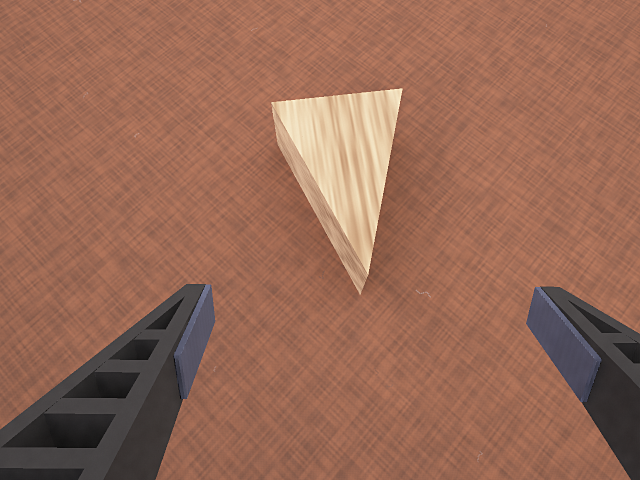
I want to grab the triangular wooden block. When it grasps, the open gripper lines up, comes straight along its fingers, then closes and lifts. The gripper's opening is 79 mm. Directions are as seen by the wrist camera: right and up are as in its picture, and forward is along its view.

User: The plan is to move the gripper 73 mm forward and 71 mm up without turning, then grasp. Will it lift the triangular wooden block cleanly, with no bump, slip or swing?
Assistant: No

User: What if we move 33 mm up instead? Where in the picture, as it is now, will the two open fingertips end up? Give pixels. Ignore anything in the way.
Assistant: [213, 171] and [529, 174]

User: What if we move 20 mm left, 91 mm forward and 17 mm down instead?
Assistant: [218, 312] and [392, 313]
